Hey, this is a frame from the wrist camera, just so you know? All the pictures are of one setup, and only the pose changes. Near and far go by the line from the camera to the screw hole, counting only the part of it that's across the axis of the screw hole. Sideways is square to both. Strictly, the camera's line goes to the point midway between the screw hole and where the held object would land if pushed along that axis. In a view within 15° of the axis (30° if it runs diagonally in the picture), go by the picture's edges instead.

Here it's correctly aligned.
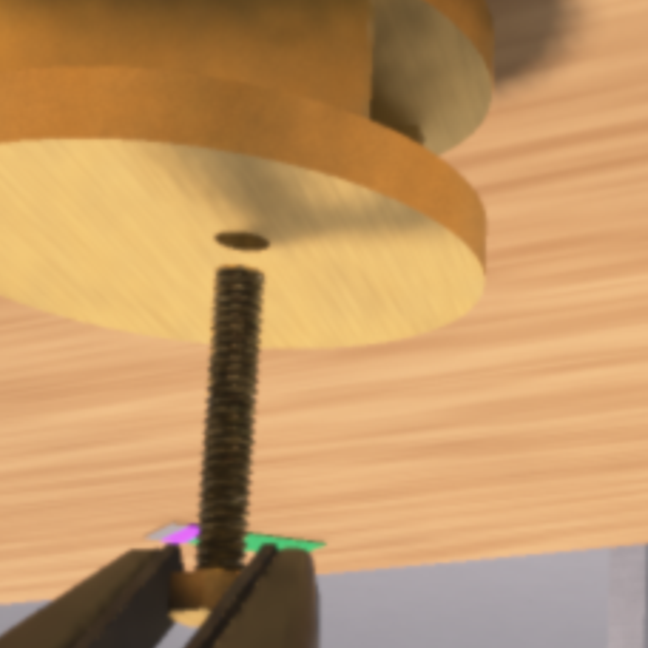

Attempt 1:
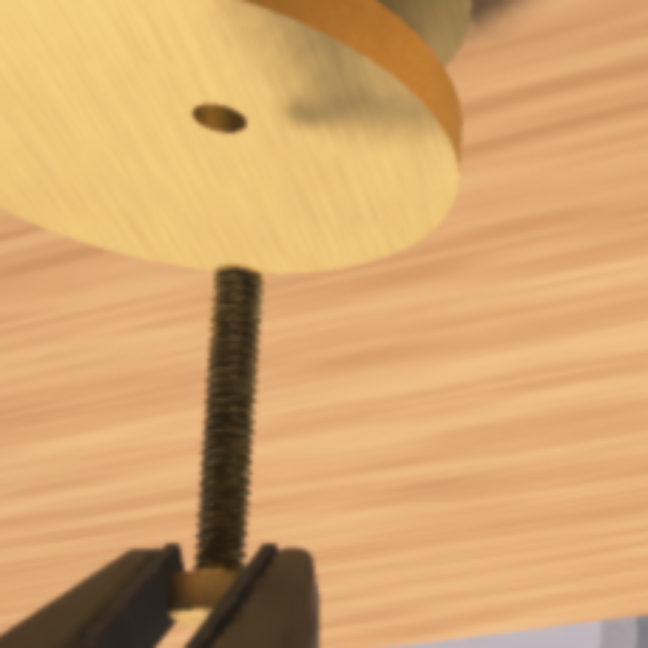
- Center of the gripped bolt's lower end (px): [239, 273]

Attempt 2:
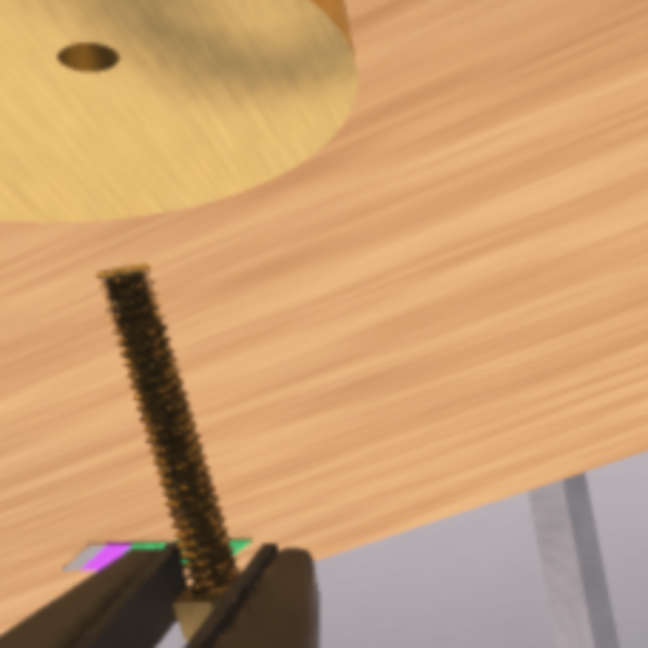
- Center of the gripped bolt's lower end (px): [122, 268]

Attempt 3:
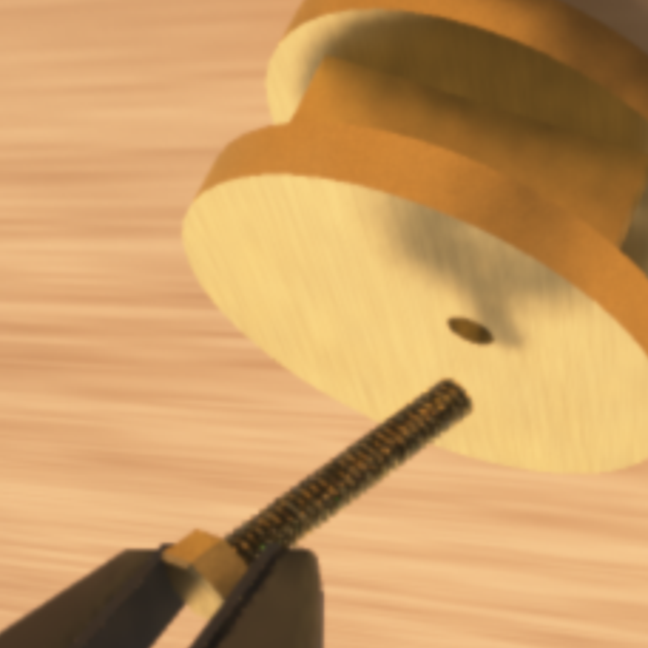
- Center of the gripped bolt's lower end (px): [457, 395]

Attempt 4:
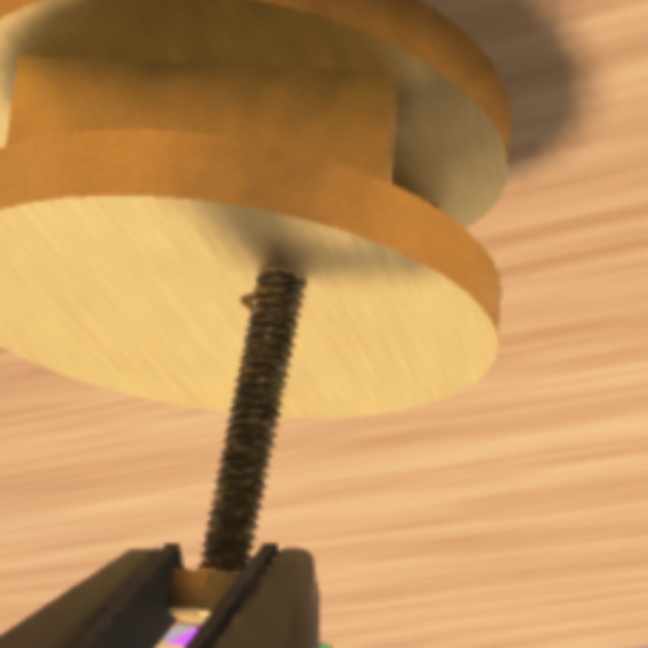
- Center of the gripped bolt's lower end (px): [283, 274]

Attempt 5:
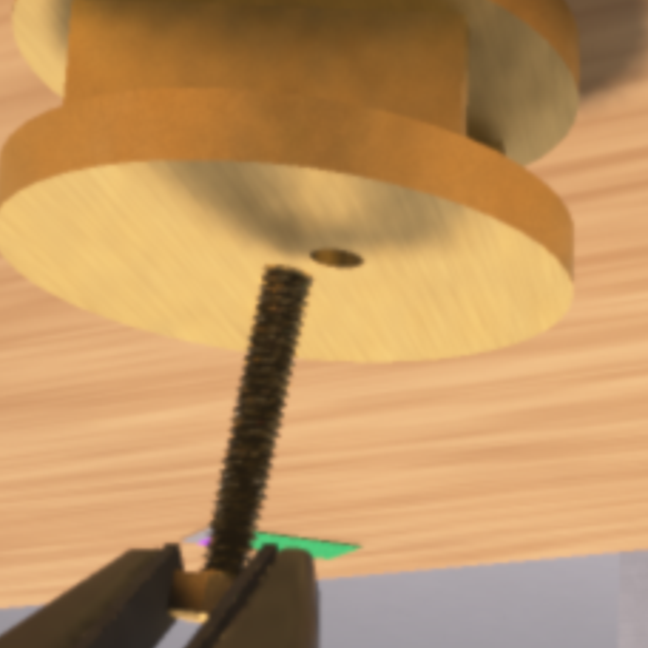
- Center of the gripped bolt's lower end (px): [289, 271]

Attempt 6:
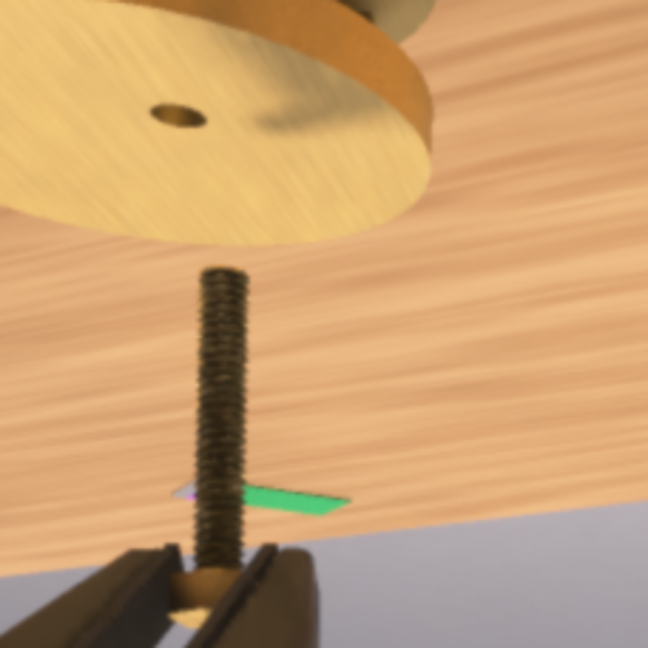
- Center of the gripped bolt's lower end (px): [224, 273]

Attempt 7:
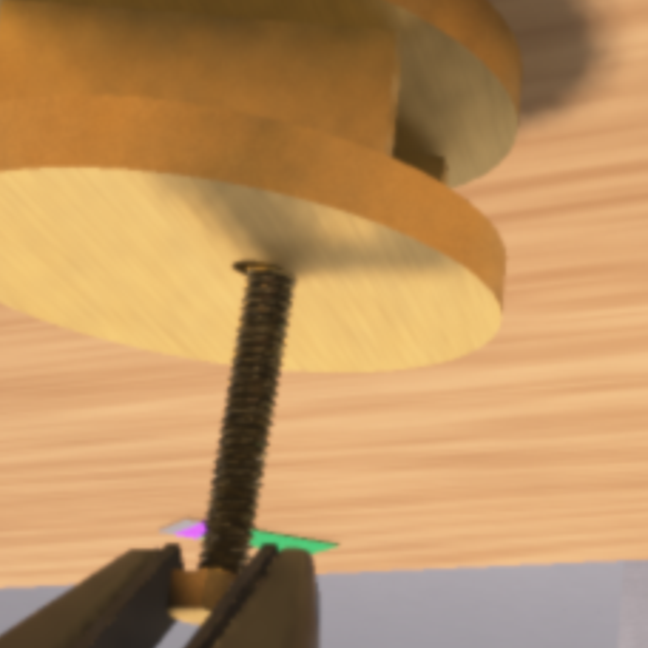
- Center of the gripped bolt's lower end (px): [272, 274]
